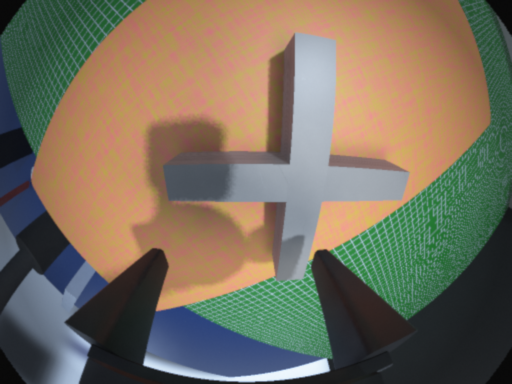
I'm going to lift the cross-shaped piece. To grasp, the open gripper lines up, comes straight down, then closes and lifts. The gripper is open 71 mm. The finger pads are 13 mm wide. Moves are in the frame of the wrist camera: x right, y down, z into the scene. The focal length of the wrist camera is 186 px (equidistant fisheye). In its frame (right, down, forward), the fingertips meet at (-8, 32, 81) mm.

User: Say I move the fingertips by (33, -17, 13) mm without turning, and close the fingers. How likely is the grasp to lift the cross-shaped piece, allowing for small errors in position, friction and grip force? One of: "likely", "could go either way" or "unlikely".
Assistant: could go either way

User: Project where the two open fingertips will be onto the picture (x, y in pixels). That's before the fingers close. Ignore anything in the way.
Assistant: (234, 222) and (359, 218)

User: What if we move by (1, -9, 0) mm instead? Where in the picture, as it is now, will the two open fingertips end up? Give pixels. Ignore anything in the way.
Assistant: (165, 240) and (315, 240)

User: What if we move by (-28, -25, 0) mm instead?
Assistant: (119, 205) and (253, 207)
